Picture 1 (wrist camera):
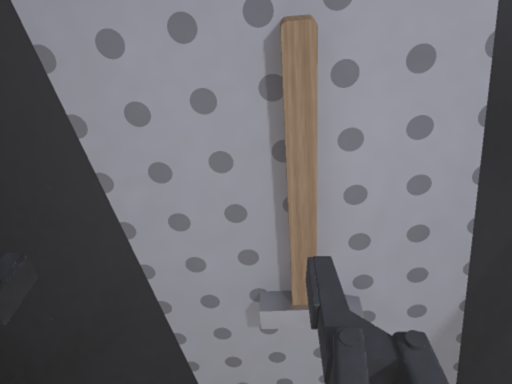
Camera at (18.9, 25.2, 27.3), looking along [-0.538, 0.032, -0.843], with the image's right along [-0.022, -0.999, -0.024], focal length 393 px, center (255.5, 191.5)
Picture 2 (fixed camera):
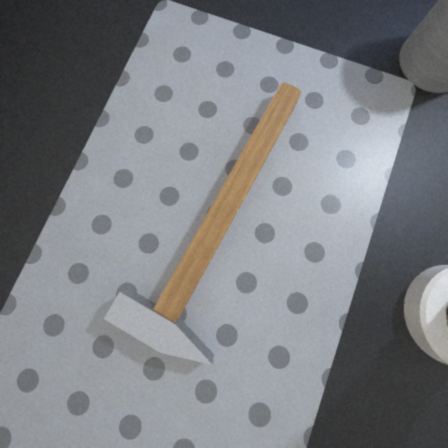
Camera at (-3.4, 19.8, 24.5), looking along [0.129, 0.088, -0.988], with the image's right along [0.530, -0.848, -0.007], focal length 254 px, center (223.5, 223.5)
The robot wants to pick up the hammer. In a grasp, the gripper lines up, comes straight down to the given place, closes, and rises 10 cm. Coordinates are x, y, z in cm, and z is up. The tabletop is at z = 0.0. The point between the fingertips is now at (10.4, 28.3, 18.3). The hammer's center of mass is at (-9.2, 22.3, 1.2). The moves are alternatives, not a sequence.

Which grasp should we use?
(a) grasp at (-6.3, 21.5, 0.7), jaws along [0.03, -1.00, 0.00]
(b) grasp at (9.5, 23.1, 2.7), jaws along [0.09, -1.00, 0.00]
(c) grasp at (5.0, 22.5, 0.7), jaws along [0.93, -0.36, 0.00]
(a)

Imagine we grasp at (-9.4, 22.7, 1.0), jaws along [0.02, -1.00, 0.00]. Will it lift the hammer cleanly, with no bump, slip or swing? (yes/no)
yes

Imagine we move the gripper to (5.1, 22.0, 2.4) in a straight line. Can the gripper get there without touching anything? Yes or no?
Yes

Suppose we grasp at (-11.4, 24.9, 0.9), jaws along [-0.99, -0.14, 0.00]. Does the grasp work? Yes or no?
Yes

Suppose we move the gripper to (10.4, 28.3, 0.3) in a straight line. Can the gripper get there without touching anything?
No.

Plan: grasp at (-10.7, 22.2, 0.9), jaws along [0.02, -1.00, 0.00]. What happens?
A finger hits the hammer on the way in.

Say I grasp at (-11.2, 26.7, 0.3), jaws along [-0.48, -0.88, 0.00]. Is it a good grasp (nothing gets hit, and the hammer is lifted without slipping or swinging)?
No.

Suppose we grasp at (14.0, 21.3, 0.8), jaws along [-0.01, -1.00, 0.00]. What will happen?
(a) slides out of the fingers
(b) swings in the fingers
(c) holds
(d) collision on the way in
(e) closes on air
b

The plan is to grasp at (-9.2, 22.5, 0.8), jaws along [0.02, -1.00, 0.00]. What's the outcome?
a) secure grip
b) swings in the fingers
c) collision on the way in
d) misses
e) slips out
a

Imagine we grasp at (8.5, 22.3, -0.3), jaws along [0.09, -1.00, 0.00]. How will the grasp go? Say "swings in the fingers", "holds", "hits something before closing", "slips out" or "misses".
hits something before closing

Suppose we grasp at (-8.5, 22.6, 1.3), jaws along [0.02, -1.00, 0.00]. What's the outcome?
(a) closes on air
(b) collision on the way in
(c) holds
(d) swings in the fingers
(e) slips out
c
